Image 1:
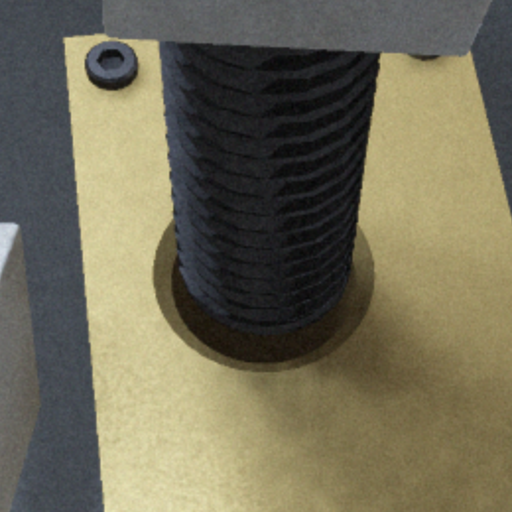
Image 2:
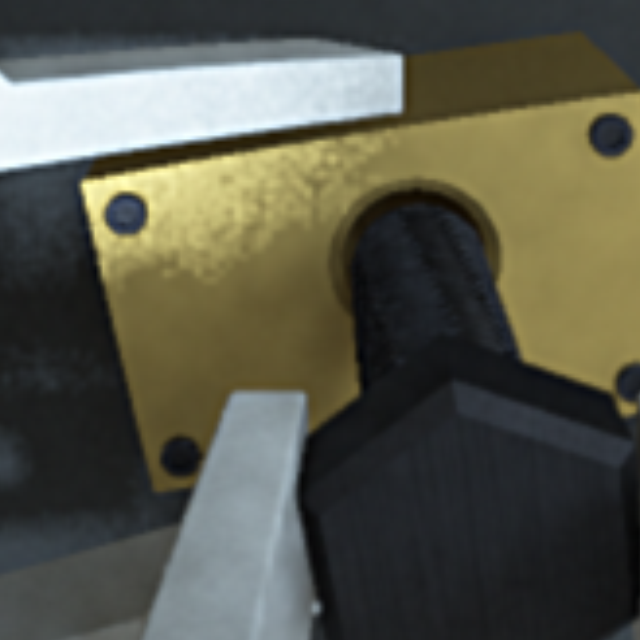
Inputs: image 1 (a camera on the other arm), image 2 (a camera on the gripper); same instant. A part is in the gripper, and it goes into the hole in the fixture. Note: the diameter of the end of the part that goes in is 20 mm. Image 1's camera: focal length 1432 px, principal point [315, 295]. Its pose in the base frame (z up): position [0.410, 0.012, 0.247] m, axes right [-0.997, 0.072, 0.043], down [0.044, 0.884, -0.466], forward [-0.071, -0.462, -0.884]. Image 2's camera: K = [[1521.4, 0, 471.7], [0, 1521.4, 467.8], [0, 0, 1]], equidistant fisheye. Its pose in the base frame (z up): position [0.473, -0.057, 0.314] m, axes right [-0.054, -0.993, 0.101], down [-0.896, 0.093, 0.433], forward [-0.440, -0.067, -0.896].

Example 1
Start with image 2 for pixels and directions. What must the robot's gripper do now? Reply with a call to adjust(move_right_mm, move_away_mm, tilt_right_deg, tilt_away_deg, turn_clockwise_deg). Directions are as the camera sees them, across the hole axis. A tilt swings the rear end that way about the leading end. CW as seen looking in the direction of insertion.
adjust(-0.1, -0.1, 0, 0, 0)
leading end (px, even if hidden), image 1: [265, 261]
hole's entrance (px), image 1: [264, 271]
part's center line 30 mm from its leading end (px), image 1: [269, 106]
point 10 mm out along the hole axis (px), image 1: [265, 227]
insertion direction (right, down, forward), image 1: [-0.04, 0.47, 0.88]
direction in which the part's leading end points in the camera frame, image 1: [-0.04, 0.46, 0.88]
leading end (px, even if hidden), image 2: [417, 267]
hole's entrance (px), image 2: [415, 262]
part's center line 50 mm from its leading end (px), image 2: [446, 404]
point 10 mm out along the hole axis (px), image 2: [420, 284]
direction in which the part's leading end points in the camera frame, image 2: [-0.10, -0.43, 0.90]
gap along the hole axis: 2.2 mm
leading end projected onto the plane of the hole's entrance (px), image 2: [416, 262]
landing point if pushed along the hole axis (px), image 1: [264, 270]
